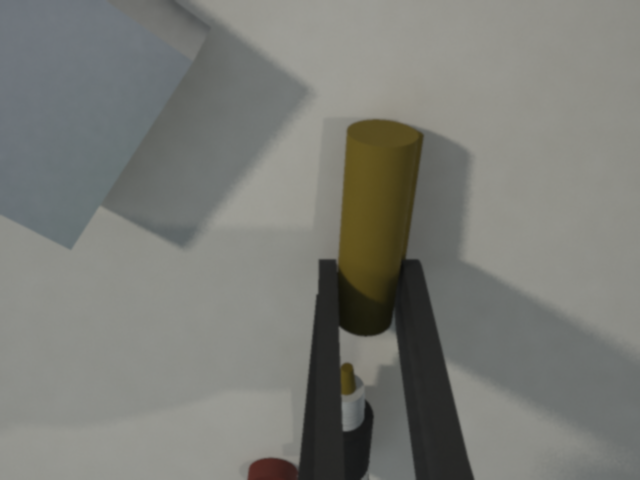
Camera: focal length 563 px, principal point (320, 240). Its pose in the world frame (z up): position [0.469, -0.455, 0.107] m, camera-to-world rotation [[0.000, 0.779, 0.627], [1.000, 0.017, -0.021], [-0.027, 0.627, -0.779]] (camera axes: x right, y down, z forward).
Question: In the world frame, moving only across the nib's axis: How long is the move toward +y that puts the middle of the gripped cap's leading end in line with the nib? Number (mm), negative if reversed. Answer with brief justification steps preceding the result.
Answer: Move to the right ≈ -3.2 mm, along [0.00, 1.00, 0.07]
Move further from the camera ≈ -2.4 mm, along [0.00, 0.07, -1.00]
y: -3.2 × 1.0 + -2.4 × 0.07 = -3.4 mm
Final answer: -3.4
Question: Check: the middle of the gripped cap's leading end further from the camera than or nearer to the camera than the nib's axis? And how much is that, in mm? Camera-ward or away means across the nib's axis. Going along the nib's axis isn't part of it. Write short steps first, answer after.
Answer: Leading end at (363, 317), nib at (347, 367)
Gap along the axis ≈ 16.3 mm
Pushed straight on, it lands at (360, 361)
Its miss has a component of 7.4 px further from the camera
Scale that way ≈ 3.08 px/mm
Offset = 7.4 / 3.08 = 2.4 mm
Final answer: 2.4 mm further
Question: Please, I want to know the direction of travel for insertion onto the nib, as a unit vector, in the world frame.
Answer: [1.00, 0.00, 0.00]
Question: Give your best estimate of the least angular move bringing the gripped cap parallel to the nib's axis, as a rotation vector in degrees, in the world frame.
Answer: [0, 6, 2]
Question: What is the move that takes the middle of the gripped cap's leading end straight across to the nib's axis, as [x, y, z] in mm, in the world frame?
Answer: [0.0, -3.4, 2.2]
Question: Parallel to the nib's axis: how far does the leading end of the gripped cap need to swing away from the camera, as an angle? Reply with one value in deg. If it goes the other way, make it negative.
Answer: 6
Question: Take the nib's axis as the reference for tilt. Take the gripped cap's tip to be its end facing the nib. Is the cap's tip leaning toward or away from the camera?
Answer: It's leaning toward the camera.
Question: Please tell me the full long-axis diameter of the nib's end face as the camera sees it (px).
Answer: 12
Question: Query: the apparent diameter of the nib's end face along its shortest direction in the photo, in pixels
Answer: 10
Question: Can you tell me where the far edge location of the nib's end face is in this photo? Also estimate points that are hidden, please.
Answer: (347, 362)
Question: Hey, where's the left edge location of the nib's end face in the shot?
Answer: (341, 366)
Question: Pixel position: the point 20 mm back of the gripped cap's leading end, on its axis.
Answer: (370, 249)
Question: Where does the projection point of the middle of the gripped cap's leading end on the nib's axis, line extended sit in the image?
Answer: (349, 324)
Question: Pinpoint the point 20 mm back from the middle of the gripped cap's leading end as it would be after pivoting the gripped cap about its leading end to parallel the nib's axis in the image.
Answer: (367, 254)
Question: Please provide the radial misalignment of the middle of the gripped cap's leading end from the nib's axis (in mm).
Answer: 4.0
